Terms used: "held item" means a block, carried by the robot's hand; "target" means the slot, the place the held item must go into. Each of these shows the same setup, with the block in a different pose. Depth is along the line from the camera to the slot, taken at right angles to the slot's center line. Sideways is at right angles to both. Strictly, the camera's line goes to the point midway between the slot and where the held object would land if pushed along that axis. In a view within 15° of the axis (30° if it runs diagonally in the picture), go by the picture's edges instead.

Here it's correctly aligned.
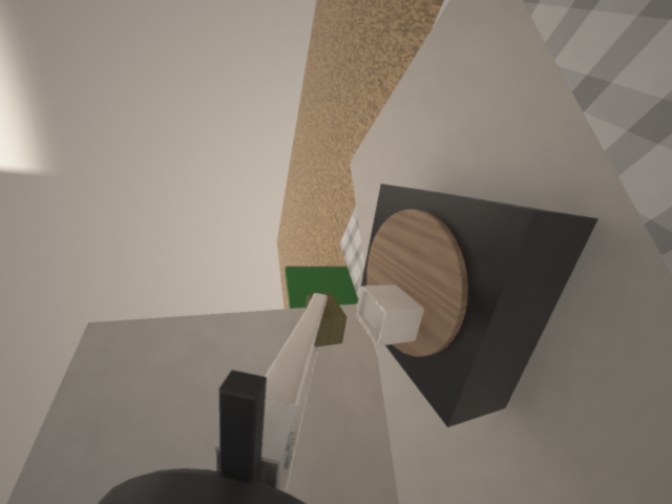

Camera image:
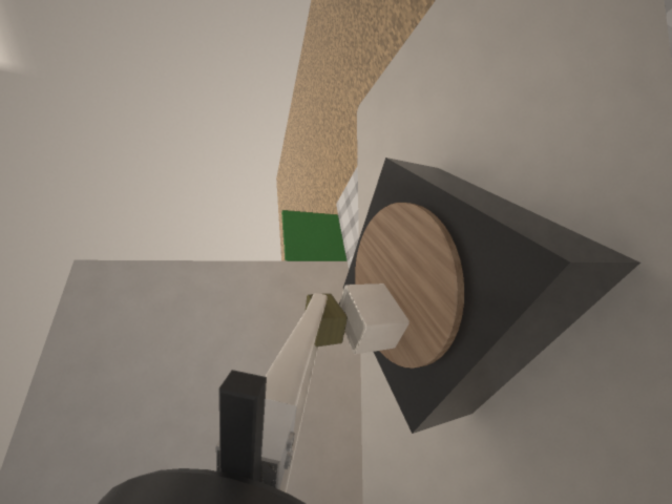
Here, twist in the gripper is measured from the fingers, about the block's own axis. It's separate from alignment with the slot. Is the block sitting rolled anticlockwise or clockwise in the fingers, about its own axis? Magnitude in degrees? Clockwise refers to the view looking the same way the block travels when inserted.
0.0°

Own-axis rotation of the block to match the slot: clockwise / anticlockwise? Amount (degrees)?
14.7° clockwise

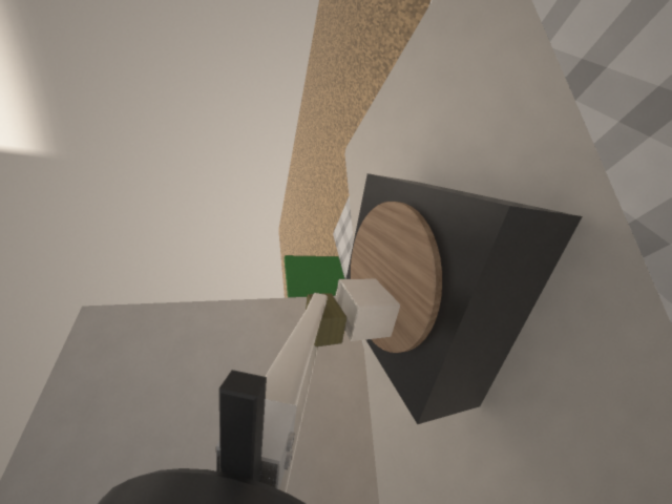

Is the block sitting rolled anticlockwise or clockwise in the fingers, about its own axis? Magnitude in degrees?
0.0°

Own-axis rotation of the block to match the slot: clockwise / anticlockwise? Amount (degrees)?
2.8° clockwise

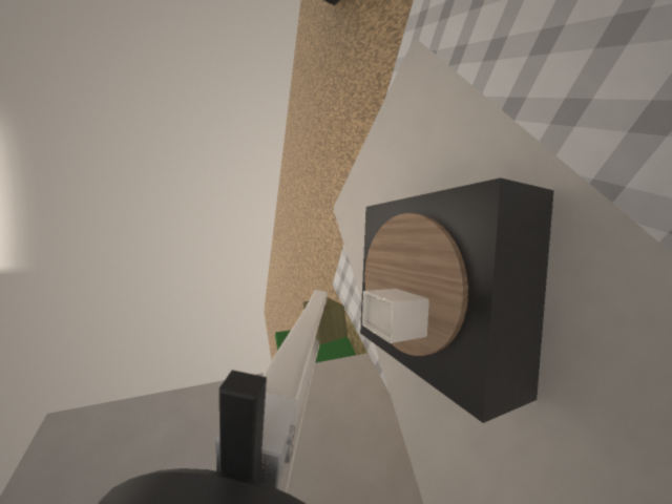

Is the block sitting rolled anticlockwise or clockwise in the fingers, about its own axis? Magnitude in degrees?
19.5° anticlockwise

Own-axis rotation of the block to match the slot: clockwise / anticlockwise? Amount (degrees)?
2.8° clockwise

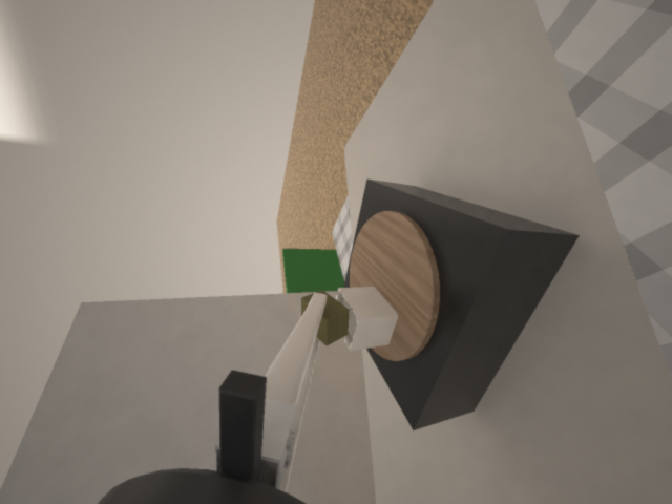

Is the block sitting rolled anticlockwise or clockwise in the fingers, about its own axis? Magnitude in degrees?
1.2° anticlockwise

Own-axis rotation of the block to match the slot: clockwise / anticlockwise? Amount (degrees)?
4.9° clockwise

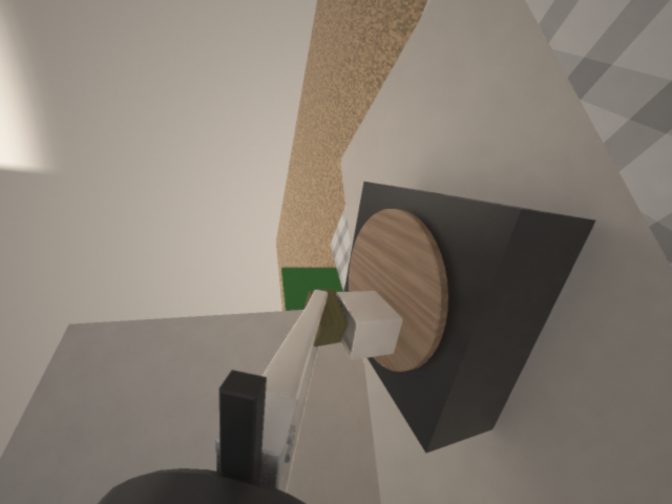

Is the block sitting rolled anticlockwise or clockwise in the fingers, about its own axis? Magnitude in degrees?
20.0° clockwise

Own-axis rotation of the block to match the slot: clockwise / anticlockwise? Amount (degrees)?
20.0° anticlockwise

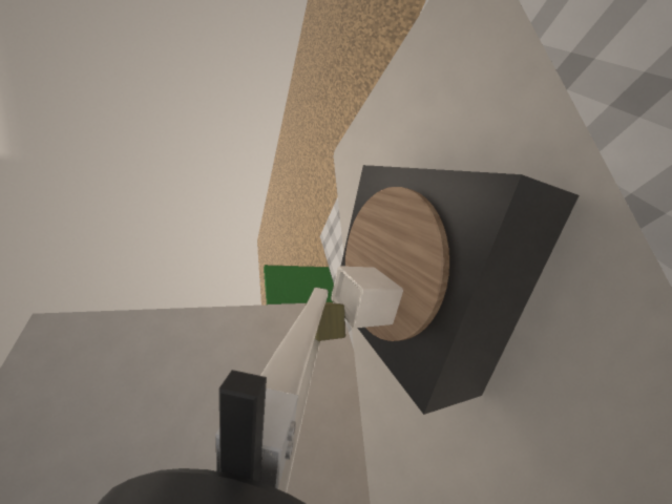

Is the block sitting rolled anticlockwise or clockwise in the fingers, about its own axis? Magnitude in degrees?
28.5° anticlockwise

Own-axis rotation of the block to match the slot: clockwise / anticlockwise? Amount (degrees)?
28.5° clockwise

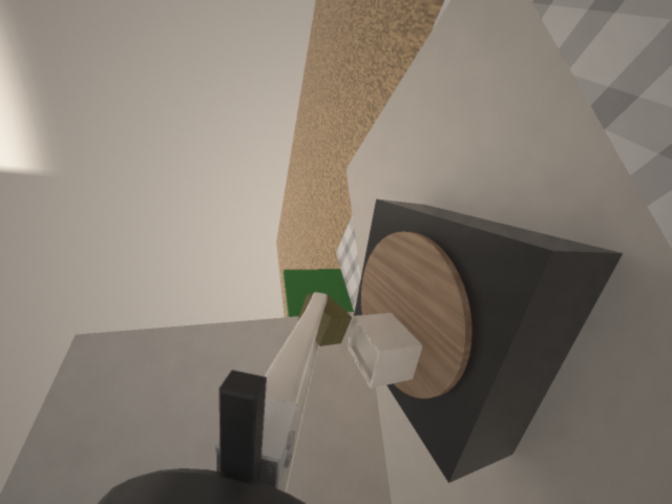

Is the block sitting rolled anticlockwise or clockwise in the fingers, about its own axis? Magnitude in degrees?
2.0° clockwise

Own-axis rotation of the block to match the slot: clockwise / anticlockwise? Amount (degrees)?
0.0°
